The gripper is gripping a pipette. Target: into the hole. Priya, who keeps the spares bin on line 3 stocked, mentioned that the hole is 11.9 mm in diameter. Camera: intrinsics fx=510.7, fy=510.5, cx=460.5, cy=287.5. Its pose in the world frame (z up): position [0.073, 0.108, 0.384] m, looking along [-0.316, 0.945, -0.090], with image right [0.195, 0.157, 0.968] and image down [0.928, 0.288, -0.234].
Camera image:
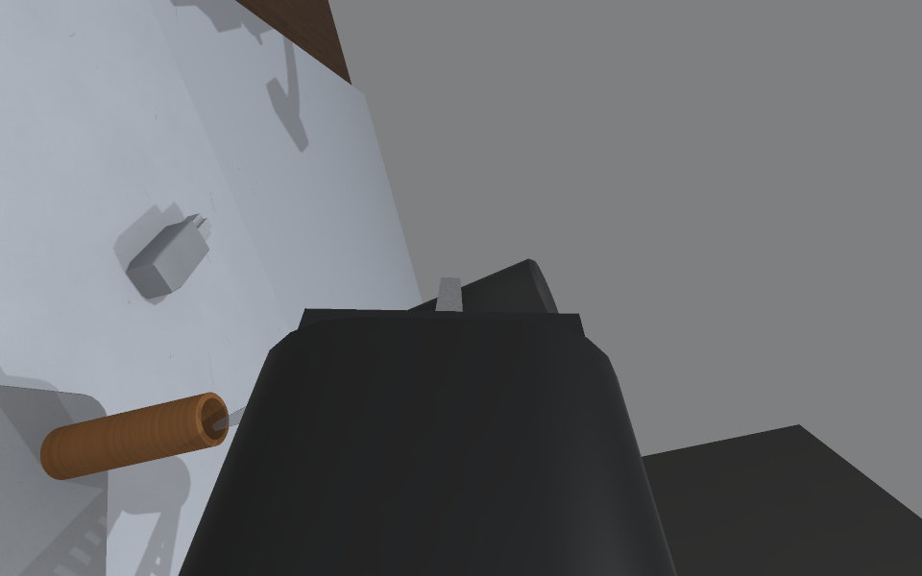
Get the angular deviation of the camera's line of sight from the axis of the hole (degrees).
57°

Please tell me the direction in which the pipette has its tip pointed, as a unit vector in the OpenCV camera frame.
[-0.89, 0.38, 0.24]

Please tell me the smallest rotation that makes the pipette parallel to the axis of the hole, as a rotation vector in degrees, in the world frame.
[-11, 6, 0]

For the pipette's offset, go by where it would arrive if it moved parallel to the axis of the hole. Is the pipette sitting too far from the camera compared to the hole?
No

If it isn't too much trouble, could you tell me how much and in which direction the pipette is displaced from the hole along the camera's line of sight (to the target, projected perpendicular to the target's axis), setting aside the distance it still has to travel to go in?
3.2 mm toward the camera

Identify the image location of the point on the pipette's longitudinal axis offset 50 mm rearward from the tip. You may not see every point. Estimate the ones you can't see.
[366, 365]

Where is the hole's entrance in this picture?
[214, 418]

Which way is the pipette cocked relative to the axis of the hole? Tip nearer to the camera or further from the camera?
Further

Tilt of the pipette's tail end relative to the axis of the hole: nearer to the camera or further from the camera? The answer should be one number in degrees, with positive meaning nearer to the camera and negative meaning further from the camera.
10

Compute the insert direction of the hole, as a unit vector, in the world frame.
[0.00, 0.00, -1.00]

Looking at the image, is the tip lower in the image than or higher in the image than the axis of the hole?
Lower

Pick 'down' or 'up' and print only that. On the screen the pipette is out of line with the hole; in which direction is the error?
down

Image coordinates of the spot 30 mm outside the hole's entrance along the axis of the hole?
[312, 396]

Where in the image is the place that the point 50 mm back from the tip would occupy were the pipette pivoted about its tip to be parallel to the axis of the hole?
[385, 388]

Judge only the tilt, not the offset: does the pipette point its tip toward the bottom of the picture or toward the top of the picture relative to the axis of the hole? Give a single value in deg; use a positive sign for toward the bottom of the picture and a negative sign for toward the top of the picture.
8

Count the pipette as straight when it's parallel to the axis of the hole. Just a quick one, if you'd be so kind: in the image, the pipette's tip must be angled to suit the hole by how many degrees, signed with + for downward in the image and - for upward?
-8°

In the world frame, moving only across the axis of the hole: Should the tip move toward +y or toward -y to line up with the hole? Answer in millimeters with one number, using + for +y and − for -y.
2.7
